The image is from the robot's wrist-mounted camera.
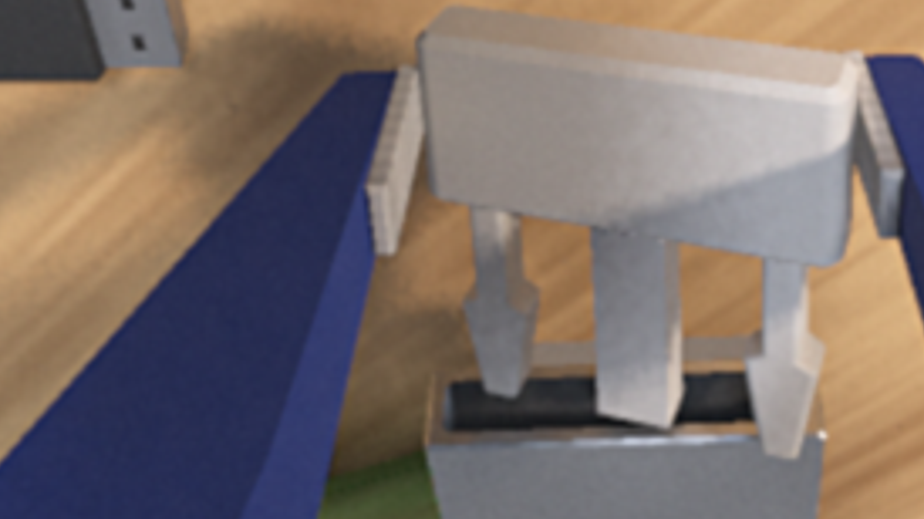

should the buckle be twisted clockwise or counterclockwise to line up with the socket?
counterclockwise

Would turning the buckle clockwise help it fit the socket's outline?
No.

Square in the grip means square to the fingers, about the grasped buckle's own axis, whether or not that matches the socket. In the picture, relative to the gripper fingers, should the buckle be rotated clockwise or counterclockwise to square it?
It should be rotated counterclockwise.

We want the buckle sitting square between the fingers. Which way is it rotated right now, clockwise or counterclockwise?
Right now it's rotated clockwise, by 19°.

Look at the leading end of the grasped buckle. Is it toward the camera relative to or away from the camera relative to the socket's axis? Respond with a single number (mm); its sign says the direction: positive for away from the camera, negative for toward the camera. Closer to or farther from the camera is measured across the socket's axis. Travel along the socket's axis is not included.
-1.9

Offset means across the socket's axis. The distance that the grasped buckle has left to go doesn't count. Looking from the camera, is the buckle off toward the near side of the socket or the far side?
Near side

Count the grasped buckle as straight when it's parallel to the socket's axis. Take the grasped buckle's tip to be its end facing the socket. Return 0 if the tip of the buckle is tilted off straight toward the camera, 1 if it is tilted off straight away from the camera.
0

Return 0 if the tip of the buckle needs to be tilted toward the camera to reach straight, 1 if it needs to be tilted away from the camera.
1
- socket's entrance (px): (623, 400)
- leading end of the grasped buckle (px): (641, 406)
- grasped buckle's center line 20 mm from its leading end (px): (635, 240)
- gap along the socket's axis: 1.9 mm
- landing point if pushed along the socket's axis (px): (641, 417)
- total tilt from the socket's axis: 15°
